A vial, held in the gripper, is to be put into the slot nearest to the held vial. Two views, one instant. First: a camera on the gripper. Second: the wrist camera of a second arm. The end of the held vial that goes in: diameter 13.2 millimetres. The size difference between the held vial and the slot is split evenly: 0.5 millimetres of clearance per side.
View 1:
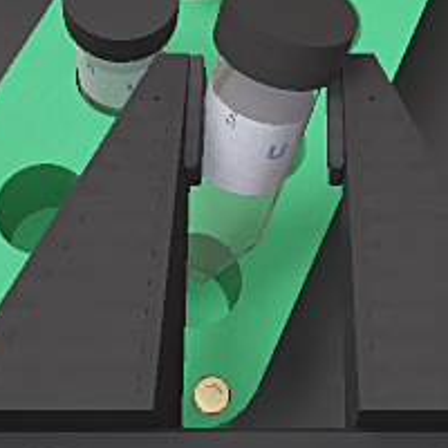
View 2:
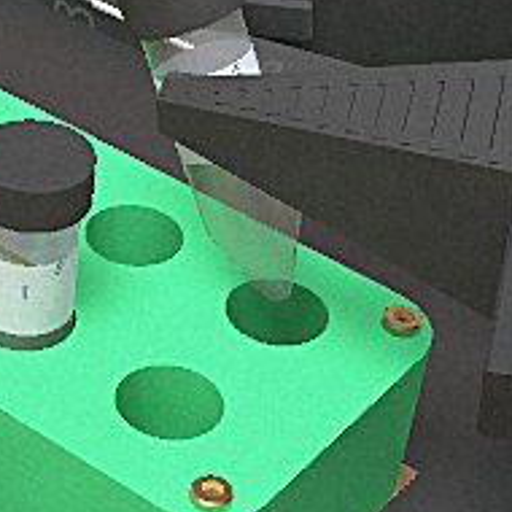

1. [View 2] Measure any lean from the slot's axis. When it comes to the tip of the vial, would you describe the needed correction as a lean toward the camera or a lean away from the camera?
Away
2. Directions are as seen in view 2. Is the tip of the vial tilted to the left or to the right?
The tip is tilted to the right.
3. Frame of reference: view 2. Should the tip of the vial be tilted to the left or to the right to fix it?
The tip should be tilted to the left.
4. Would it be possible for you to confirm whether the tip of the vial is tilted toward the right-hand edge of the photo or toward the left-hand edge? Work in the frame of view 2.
It is tilted toward the right-hand edge.
